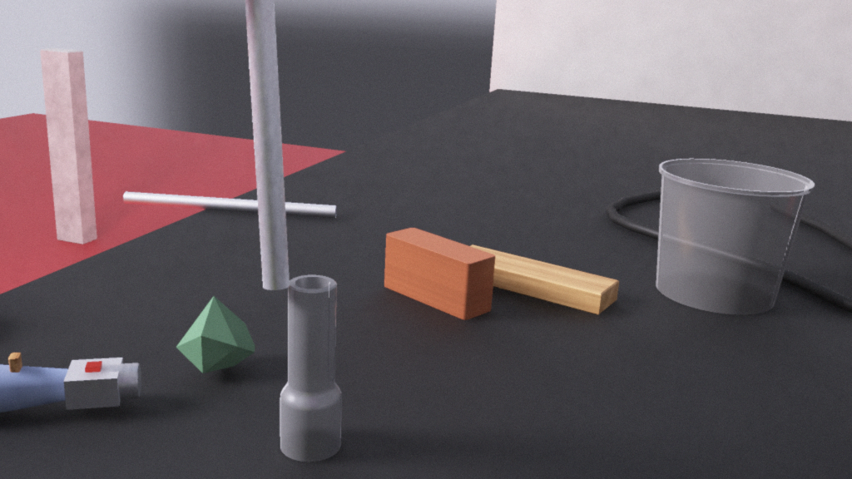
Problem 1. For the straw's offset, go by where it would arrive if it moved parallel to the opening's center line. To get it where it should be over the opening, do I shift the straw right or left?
right

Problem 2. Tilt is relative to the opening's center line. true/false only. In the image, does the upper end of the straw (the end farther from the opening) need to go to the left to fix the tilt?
false

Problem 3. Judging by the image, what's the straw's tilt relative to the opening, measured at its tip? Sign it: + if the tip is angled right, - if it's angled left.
3.1°

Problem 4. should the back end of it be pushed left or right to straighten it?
right

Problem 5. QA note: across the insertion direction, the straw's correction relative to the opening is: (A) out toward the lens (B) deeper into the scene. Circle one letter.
B

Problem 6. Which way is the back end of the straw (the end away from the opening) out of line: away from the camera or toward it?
Away from the camera

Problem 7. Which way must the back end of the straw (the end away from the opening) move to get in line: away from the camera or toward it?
Toward it

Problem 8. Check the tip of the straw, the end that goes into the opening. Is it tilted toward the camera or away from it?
Toward the camera
